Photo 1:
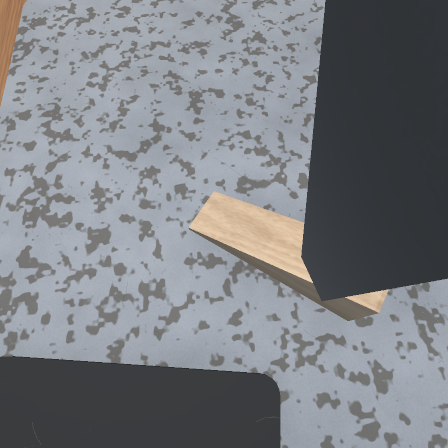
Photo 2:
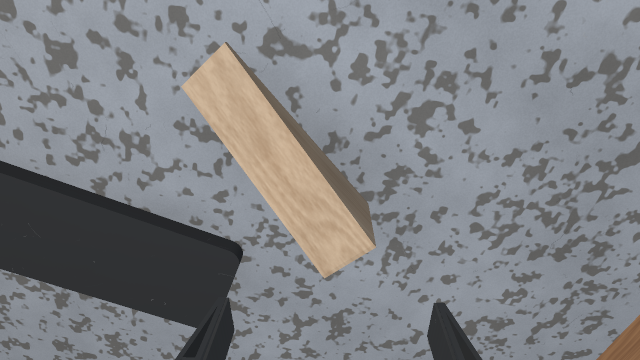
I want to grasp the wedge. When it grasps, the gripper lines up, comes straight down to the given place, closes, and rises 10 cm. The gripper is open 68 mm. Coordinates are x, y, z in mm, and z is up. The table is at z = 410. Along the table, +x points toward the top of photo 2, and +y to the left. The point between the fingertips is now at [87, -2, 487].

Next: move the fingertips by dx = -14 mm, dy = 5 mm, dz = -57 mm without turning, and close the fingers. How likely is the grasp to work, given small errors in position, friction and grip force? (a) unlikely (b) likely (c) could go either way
a

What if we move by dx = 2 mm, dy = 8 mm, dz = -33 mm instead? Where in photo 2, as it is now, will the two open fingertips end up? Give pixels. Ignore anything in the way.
[233, 248] and [390, 251]

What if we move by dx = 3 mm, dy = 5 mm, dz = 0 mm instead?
[216, 308] and [415, 313]
